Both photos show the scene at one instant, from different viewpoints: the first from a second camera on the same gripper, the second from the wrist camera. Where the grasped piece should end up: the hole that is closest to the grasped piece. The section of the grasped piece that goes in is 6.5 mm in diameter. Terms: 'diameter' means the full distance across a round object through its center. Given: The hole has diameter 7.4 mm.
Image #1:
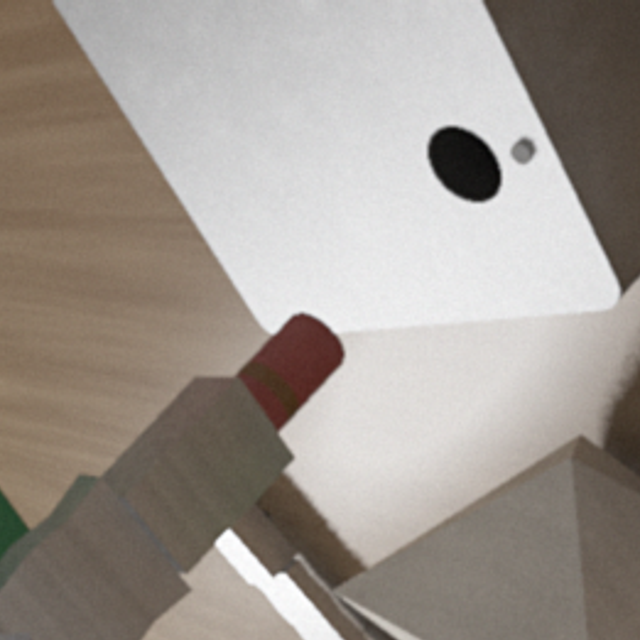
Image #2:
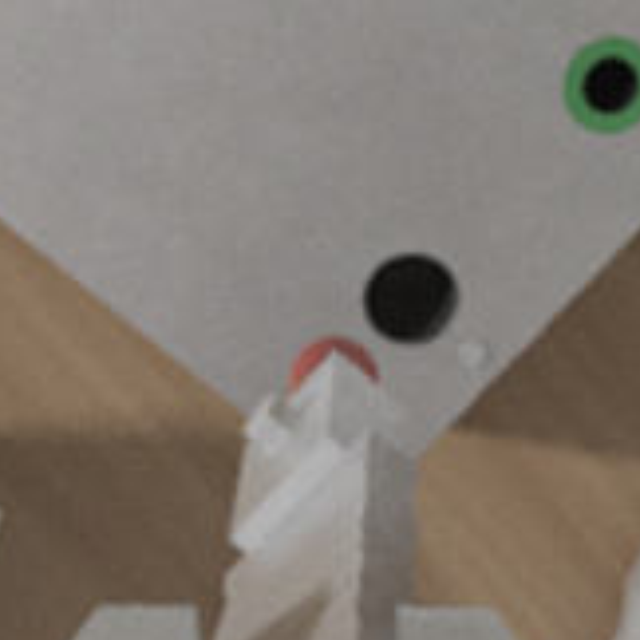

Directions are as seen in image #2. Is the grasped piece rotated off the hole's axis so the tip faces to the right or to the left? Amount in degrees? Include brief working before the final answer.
Tip at (334, 376)
30 mm back along its center line: (317, 563)
If it were straight, that would be at (341, 564)
The difference has a component of 23.9 px to the left
At about 16.5 px/mm, that's 23.9 / 16.5 = 1.4 mm
Its tail end leans asin(1.4 / 30) = 3° that way, so its tip points to the right
Final answer: right, 3 deg
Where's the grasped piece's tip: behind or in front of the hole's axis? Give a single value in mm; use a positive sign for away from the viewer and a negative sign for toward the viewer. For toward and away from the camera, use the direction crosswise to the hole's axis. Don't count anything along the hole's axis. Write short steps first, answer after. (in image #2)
Image #2: tip at (334, 376), hole at (411, 300)
Image #1: tip at (318, 338), hole at (464, 165)
Let g be the gap along the axis, d the offset away from image #2's camera, and s the offset to the right in image #2
s ≈ -6.3 mm
In image #2 it looks 4.7 mm out along the axis: 0.34 g + 0.94 d + 0.05 s = 4.7
In image #1 it looks 17.7 mm out along the axis: 0.8 g - 0.23 d - 0.56 s = 17.7
Solving: g = 17.4 mm, d = -1.0 mm
Final answer: -1.0
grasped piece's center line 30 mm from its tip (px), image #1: (94, 577)
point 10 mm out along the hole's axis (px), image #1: (390, 241)
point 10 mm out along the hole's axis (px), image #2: (417, 345)
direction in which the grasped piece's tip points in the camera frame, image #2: [0.04, -0.53, 0.85]
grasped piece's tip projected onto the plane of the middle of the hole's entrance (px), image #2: (332, 293)
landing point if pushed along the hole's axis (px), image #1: (441, 209)
